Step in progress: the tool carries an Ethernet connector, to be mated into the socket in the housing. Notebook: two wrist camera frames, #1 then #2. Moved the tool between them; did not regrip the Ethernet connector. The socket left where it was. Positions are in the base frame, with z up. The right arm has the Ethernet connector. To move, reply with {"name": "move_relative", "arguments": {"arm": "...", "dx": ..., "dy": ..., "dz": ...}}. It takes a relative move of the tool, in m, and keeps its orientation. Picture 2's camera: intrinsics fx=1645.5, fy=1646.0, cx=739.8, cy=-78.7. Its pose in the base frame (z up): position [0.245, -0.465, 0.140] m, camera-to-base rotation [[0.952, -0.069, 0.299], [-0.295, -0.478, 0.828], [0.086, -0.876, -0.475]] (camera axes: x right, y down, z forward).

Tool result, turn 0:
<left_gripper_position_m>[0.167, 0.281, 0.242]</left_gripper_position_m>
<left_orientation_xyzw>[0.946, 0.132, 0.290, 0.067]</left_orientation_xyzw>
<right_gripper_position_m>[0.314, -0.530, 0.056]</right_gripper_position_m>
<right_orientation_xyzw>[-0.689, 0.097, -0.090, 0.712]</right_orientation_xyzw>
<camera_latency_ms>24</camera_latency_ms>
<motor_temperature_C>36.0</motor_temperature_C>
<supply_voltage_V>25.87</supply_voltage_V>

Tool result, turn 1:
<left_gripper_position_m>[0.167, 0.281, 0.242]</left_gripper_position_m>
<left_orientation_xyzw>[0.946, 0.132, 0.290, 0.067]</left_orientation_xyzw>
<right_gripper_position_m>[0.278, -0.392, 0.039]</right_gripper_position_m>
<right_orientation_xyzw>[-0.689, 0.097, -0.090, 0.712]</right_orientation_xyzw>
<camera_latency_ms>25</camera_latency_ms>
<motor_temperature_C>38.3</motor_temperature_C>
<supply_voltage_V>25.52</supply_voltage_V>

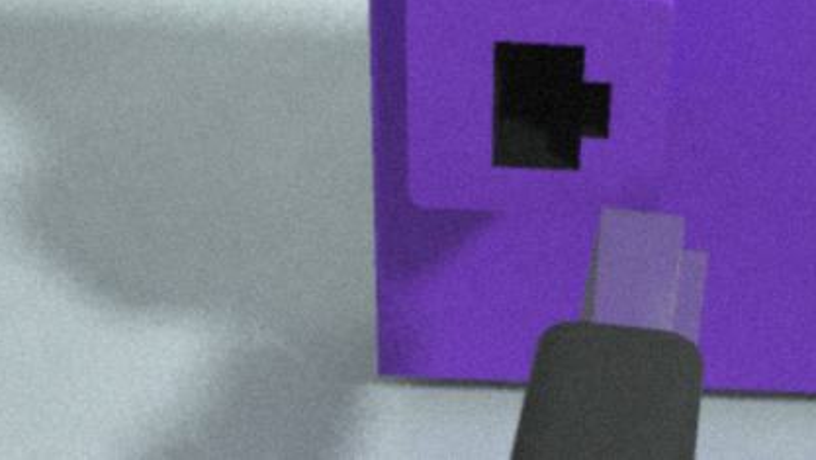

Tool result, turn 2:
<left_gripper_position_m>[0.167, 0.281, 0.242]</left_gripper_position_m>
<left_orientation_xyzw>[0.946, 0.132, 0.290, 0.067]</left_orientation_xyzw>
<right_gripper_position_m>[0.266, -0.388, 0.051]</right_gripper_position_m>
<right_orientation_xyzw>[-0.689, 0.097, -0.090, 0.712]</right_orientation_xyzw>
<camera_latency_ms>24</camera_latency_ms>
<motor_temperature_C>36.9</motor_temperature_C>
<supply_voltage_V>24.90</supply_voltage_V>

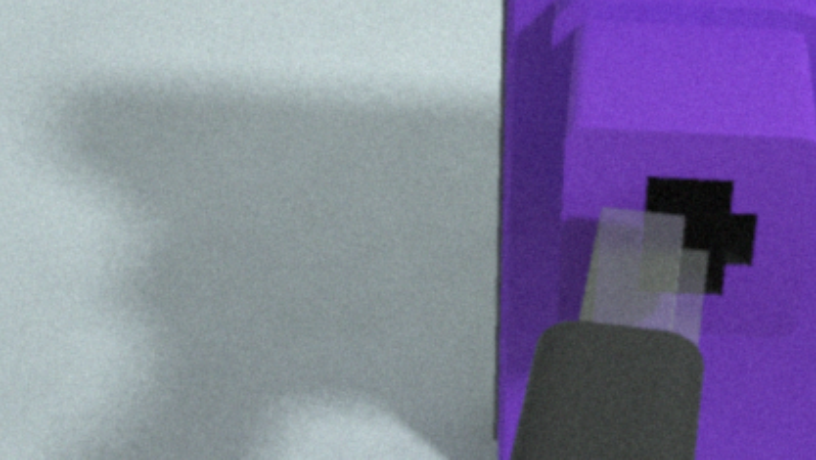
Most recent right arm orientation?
[-0.689, 0.097, -0.090, 0.712]

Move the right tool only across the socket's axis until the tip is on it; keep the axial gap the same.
{"name": "move_relative", "arguments": {"arm": "right", "dx": 0.004, "dy": -0.001, "dz": 0.001}}
